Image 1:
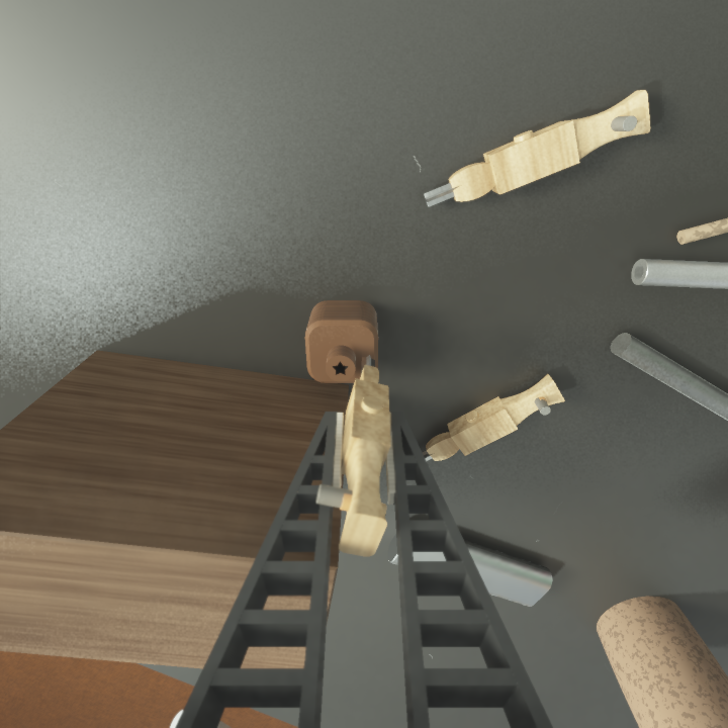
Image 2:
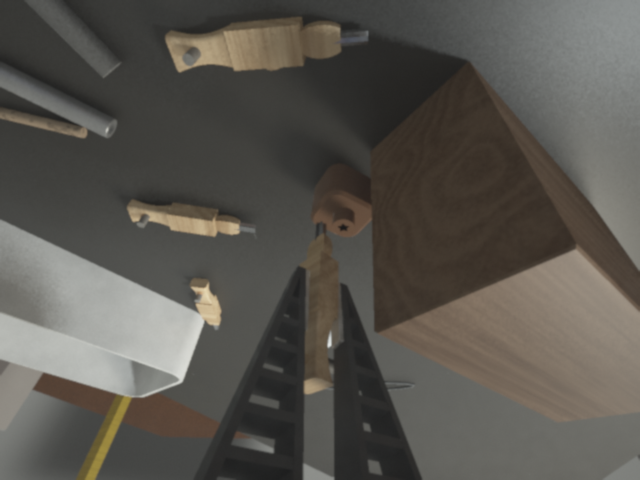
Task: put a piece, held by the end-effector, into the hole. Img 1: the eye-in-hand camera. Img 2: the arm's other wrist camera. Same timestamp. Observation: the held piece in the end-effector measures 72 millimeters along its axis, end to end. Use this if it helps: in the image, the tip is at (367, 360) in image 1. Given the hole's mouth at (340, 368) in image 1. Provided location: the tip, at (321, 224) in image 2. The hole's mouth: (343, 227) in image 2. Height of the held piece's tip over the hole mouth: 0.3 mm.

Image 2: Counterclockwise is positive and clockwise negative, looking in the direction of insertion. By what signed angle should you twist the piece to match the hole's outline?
+14°

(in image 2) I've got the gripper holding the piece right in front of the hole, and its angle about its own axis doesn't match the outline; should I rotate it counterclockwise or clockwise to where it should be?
Rotate it 14° counterclockwise.

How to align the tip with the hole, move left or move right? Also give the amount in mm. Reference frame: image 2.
right, 10.3 mm

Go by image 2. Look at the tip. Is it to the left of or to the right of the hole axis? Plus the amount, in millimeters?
left, 10.3 mm

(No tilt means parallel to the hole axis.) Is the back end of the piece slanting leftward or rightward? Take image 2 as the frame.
It slants rightward.

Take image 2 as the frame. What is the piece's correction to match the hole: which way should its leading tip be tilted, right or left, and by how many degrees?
Right, 3 degrees

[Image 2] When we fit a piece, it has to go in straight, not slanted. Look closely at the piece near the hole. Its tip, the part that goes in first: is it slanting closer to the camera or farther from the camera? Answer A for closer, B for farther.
B

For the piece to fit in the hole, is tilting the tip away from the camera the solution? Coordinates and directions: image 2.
No
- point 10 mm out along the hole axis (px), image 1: (338, 383)
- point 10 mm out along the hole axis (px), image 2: (342, 243)
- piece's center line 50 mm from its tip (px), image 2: (315, 320)
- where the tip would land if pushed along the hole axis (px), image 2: (321, 223)
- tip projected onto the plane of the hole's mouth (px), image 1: (367, 359)

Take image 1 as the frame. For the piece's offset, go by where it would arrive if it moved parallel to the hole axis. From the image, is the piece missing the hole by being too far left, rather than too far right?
No
